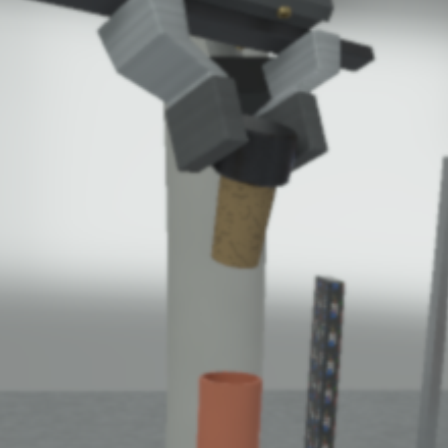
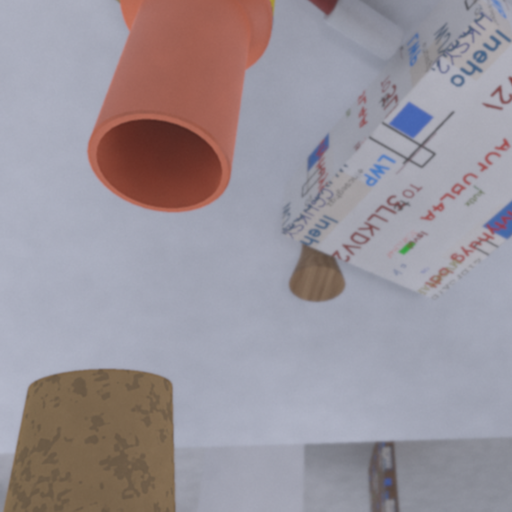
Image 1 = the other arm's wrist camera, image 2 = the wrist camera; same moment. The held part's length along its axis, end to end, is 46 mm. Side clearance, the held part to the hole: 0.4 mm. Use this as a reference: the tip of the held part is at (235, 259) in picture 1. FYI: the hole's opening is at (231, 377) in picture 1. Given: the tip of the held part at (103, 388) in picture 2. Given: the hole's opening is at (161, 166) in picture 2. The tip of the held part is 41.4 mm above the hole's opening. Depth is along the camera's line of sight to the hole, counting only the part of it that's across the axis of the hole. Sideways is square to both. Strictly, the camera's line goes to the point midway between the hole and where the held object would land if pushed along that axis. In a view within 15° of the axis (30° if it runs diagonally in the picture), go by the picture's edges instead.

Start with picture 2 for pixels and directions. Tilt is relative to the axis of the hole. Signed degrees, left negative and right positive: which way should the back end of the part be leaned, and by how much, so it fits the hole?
-8.3°

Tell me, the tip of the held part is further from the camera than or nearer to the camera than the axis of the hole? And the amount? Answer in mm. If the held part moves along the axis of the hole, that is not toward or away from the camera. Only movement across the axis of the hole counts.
Further, 2 mm

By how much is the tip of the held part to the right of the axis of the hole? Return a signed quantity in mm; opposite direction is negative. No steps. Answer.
0

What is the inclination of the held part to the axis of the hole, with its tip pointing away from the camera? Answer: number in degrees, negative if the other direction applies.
-13.5
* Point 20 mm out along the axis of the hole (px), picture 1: (233, 321)
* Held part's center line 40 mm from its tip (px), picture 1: (255, 143)
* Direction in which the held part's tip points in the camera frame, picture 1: [-0.24, 0.88, 0.42]
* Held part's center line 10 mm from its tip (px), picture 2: (96, 469)
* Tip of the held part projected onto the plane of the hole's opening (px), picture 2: (157, 174)
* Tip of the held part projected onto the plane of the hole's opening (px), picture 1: (229, 378)

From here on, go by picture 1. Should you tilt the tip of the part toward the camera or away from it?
toward

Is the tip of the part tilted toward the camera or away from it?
away

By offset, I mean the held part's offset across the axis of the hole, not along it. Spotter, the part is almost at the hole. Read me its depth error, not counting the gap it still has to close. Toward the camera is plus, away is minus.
+2 mm

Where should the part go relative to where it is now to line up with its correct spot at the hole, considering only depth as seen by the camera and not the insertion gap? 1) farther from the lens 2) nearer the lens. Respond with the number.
1
